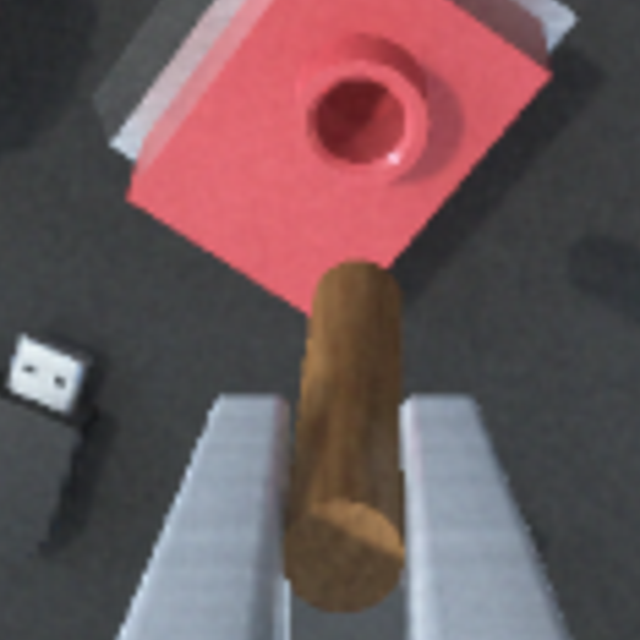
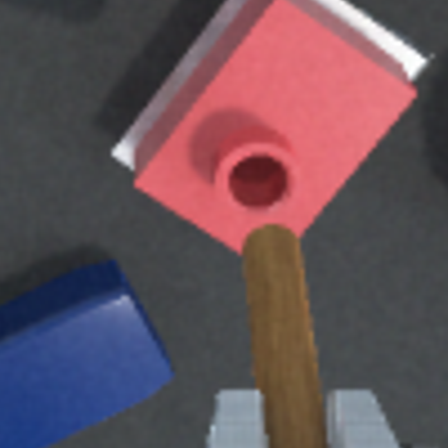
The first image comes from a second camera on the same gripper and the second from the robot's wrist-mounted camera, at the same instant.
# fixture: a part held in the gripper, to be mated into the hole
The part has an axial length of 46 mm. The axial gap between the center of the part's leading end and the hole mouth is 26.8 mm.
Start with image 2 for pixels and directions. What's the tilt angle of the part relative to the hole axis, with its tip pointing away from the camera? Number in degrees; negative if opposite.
-11

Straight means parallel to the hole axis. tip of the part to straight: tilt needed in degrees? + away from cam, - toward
+11°

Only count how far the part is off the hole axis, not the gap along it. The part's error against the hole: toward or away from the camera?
Toward

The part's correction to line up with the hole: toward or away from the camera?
Away

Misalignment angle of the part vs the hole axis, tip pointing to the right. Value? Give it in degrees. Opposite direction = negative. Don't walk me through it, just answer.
+3
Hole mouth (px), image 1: [359, 125]
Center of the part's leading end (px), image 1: [357, 302]
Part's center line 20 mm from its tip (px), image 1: [352, 392]
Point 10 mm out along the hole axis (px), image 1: [356, 174]
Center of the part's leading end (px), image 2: [271, 247]
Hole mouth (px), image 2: [258, 184]
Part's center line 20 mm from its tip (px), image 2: [283, 353]
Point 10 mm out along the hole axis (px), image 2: [264, 213]
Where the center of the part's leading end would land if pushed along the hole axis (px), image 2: [255, 163]
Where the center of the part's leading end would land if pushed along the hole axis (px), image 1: [365, 156]
